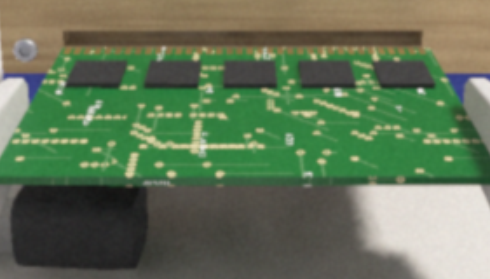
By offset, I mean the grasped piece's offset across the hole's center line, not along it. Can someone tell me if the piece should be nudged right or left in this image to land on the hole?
It should be nudged left.
